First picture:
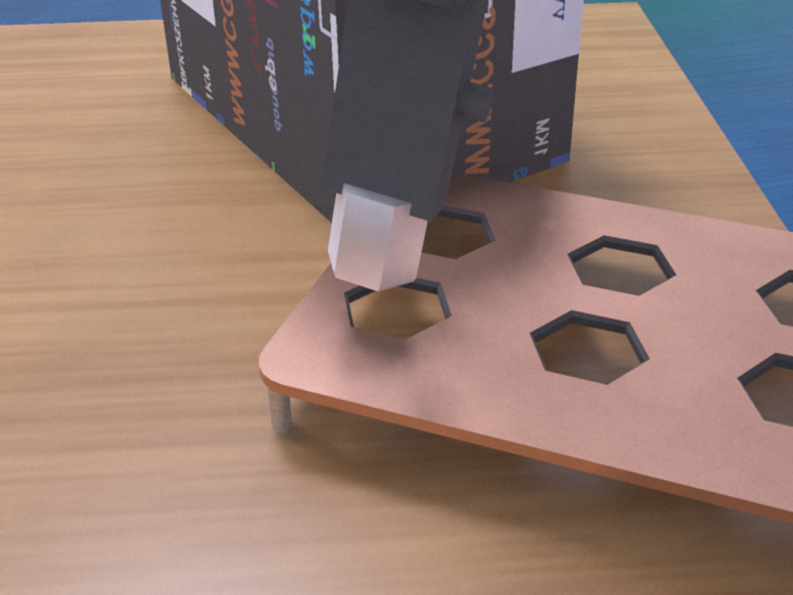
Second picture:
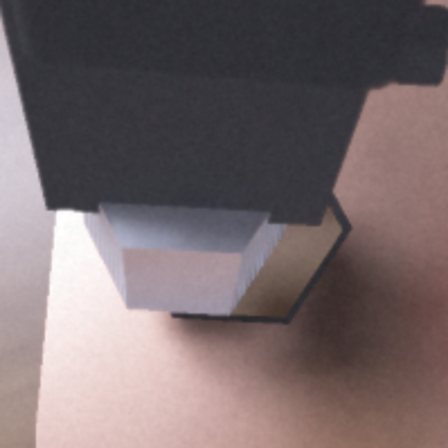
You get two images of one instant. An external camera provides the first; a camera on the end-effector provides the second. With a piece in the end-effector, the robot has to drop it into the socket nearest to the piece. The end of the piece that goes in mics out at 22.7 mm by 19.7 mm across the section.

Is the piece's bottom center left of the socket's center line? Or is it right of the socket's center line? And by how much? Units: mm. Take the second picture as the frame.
5 mm left

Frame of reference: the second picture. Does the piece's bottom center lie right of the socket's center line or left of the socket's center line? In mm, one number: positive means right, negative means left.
-5

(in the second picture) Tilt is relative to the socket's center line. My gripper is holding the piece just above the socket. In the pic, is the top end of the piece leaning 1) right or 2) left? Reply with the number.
1

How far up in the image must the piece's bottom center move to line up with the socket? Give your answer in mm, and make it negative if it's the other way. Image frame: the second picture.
4

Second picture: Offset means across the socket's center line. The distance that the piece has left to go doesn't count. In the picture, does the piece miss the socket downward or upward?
It misses downward in the picture.

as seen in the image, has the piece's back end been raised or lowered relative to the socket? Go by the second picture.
it's been raised.

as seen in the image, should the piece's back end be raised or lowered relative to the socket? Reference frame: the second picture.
it should be lowered.

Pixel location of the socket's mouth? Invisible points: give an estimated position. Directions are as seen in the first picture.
(396, 304)

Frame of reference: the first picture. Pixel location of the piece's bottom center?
(370, 268)

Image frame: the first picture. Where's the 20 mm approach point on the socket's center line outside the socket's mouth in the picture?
(395, 235)

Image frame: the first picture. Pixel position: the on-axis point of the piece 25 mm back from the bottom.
(387, 172)

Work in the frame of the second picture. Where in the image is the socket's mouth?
(236, 222)

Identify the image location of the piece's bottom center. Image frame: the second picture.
(183, 233)

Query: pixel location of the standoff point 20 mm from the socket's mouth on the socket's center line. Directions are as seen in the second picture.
(221, 184)

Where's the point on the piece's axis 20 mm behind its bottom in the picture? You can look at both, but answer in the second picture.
(187, 163)

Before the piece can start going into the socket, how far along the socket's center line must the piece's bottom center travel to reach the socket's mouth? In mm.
12 mm

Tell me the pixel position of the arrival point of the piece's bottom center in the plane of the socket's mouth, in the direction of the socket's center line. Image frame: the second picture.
(195, 252)

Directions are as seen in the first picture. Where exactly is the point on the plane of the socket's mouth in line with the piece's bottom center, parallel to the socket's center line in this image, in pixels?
(372, 309)
